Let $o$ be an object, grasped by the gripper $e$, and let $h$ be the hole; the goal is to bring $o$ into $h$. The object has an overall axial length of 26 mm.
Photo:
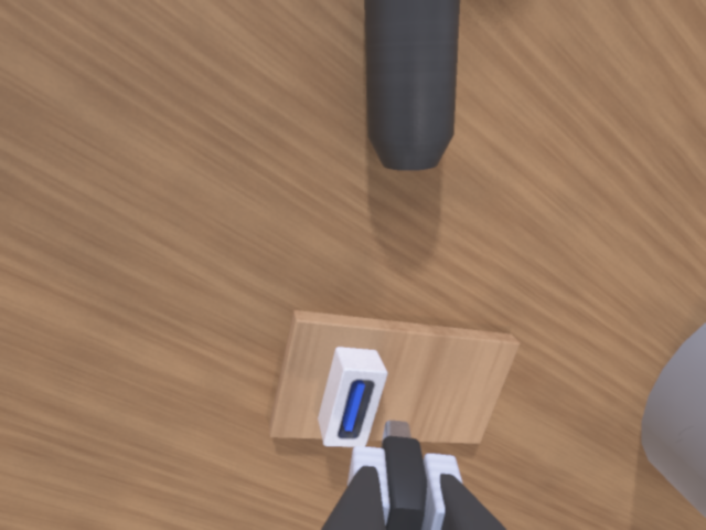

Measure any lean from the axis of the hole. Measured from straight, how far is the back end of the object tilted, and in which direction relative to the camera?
7°, toward the camera

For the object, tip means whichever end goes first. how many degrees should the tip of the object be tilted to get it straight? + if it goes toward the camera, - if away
+7°

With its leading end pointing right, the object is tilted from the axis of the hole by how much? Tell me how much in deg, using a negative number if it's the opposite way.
11

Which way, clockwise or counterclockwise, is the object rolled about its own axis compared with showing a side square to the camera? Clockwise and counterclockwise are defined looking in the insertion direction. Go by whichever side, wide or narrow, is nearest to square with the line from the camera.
clockwise

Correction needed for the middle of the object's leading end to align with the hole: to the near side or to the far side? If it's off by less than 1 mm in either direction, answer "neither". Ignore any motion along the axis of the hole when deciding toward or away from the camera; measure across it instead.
near side

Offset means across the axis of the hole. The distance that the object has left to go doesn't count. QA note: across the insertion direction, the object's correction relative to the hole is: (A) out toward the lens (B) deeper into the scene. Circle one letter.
A

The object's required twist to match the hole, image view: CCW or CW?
CW

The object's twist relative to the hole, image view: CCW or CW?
CCW

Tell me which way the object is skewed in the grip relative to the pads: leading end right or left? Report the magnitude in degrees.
0°

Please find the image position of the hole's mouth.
(355, 410)

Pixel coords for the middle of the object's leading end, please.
(392, 451)

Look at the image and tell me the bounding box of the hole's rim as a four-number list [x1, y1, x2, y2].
[336, 379, 375, 439]

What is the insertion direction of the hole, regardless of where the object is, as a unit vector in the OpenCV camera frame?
[-0.22, -0.37, 0.90]

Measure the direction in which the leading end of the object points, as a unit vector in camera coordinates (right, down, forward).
[0.00, -0.33, 0.94]

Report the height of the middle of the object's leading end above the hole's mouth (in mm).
13

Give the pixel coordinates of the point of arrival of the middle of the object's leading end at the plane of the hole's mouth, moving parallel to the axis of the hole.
(378, 417)

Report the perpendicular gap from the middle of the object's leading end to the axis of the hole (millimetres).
7
